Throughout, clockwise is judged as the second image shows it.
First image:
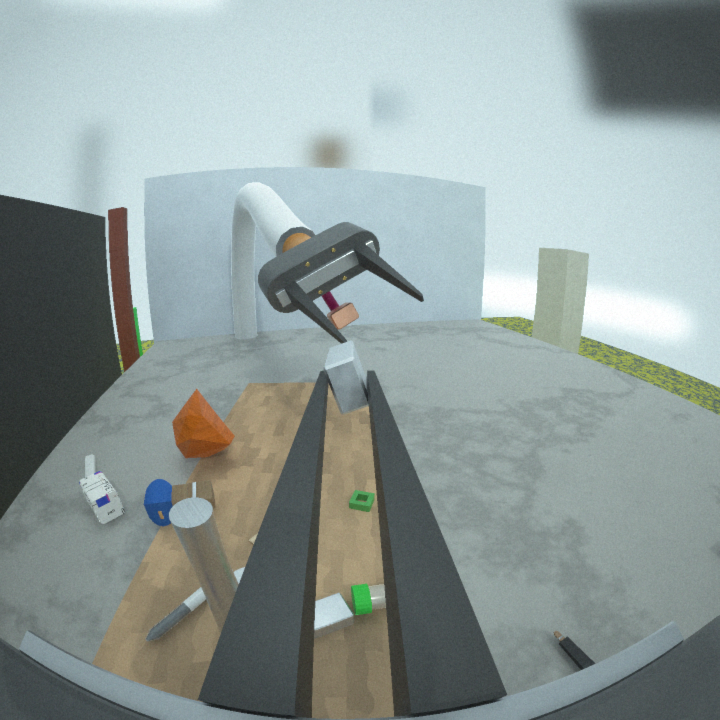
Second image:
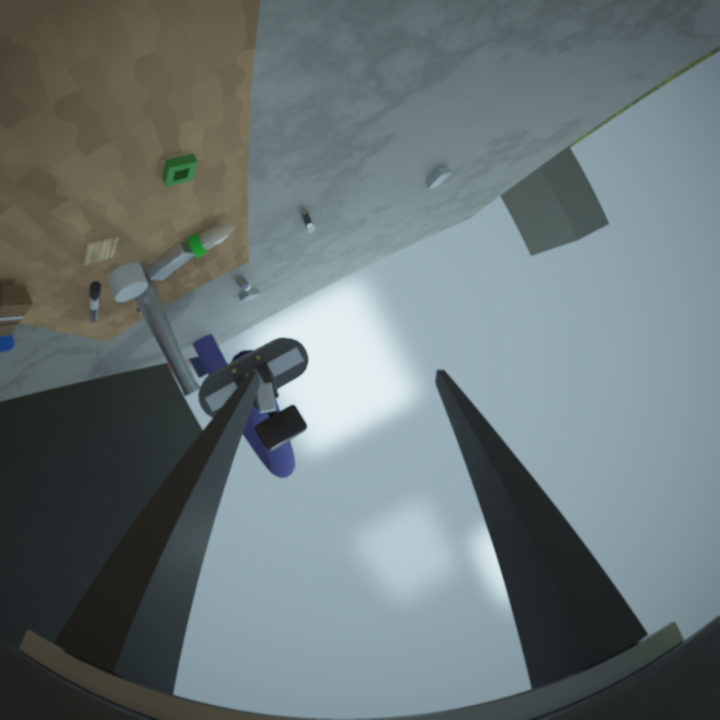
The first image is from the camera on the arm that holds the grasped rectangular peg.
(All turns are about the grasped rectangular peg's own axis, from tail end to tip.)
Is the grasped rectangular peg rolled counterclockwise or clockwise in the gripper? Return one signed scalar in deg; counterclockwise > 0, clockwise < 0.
-20
